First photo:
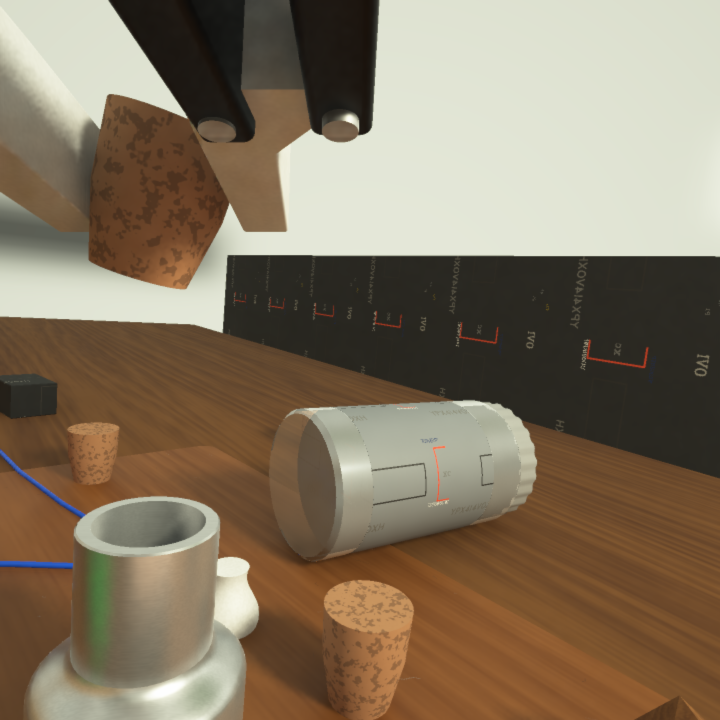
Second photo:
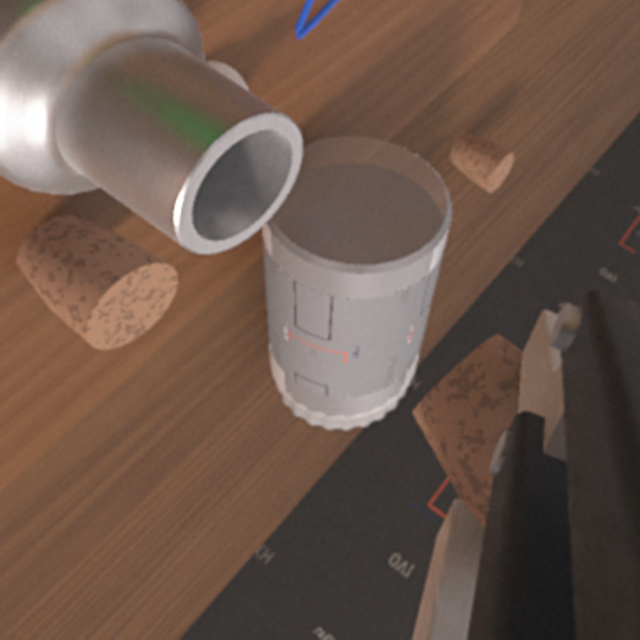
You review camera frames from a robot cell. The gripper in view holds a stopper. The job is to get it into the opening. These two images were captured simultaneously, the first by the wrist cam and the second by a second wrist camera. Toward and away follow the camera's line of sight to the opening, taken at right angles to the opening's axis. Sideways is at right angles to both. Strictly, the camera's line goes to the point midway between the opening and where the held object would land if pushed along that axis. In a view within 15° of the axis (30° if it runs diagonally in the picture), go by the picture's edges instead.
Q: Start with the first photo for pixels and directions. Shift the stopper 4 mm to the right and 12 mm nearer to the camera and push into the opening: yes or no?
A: No. That move goes the wrong way. Tilt the stopper's tail end 12° to the left and 7° further from the camera, pivoting on its leading end. Move the stopper 4 mm to the right and 12 mm further from the camera. Then guide it straight in.
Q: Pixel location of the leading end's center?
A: (139, 273)
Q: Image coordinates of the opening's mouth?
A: (150, 521)
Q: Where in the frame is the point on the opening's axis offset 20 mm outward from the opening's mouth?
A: (154, 436)
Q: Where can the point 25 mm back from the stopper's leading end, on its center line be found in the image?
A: (175, 144)
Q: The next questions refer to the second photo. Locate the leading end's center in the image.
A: (456, 373)
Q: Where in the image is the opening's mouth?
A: (245, 186)
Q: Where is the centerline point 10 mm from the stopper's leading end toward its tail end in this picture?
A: (499, 420)
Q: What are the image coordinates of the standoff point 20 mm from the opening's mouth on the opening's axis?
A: (327, 242)
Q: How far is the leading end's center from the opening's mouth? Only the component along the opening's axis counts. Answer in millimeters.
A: 56 mm
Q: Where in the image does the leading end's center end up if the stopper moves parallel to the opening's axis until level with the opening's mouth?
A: (193, 191)
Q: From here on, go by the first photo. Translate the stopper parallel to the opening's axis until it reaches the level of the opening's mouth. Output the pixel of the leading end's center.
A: (127, 549)
